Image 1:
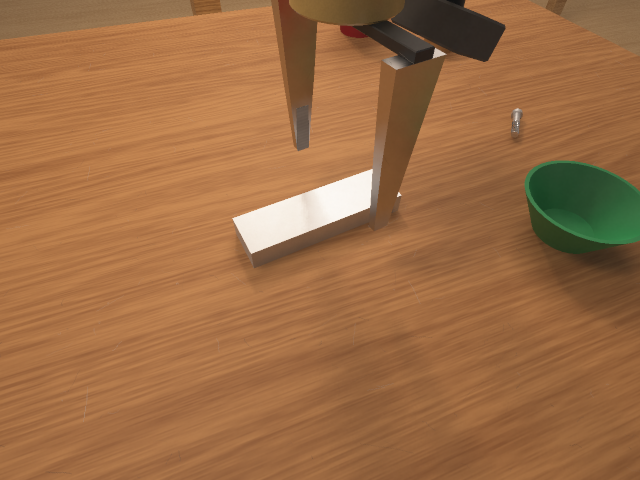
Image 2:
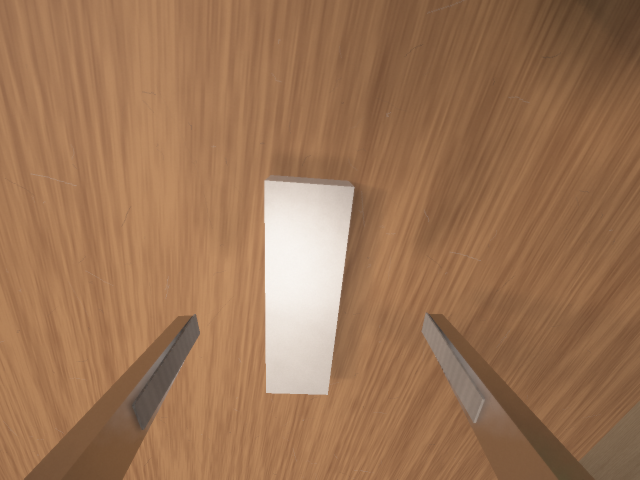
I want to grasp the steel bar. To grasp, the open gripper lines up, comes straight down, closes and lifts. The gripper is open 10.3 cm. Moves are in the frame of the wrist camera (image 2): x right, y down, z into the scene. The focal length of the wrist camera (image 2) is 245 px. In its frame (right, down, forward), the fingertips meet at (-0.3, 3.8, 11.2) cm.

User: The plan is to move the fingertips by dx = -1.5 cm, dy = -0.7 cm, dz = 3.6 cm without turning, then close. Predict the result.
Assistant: It's held firmly, and lifts cleanly.

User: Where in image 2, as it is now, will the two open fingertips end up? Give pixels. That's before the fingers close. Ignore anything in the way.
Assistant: (203, 291) and (374, 291)

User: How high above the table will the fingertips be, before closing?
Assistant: 0.8 cm

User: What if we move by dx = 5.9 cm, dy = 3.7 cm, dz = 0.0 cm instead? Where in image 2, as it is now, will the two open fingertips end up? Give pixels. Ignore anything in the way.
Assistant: (328, 406) and (549, 402)

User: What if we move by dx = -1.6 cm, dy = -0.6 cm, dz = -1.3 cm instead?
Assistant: (140, 318) and (396, 317)
